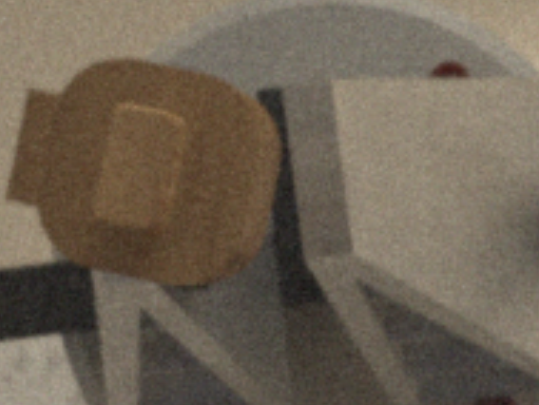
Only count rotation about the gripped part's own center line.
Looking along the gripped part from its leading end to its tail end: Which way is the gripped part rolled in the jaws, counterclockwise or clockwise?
clockwise

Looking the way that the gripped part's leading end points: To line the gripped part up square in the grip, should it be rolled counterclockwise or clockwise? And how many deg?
clockwise, 19°

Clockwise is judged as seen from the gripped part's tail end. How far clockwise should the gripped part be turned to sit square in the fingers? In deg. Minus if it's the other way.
19
